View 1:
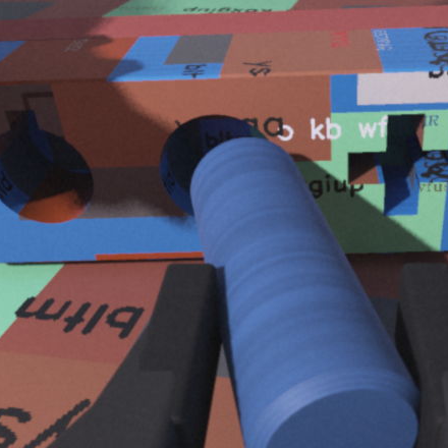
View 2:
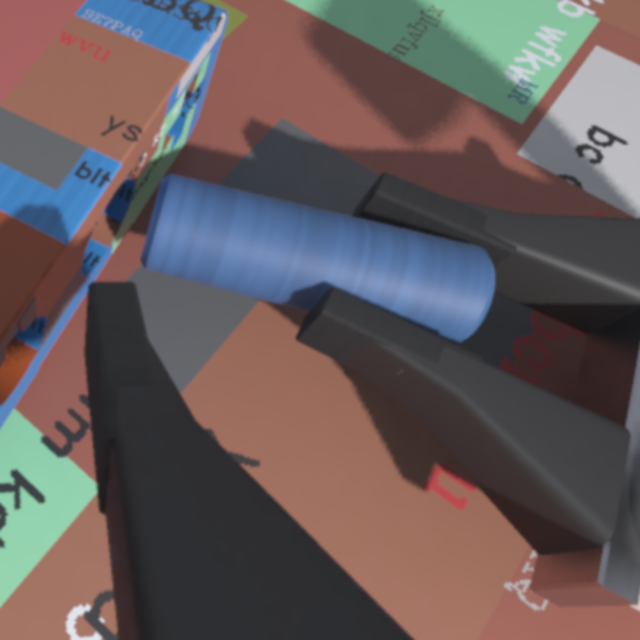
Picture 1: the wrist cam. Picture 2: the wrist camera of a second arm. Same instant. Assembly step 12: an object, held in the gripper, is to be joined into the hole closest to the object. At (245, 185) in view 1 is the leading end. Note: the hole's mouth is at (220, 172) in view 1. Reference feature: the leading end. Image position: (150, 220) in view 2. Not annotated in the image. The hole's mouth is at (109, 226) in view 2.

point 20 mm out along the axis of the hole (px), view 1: (208, 221)
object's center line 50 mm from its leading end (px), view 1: (305, 349)
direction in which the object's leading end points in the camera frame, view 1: [-0.25, -0.56, 0.79]
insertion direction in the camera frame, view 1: [0.00, -0.58, 0.82]
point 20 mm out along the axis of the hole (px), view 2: (189, 266)
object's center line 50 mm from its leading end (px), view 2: (380, 277)
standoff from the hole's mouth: 7.4 mm
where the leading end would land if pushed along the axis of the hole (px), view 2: (121, 206)
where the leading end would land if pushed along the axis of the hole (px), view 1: (247, 169)
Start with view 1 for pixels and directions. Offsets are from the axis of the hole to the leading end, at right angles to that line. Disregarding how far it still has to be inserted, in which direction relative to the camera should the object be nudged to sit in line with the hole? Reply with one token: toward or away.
away
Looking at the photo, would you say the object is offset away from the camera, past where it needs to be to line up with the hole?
No
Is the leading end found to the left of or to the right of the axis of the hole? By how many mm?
right, 5.4 mm
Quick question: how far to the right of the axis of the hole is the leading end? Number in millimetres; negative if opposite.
+5.4
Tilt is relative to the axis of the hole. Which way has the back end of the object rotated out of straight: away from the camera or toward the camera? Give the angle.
Toward the camera, 4°
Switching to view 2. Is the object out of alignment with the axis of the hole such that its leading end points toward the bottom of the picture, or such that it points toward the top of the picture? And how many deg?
down, 12°
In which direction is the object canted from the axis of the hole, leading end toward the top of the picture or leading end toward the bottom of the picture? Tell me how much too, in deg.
down, 12°
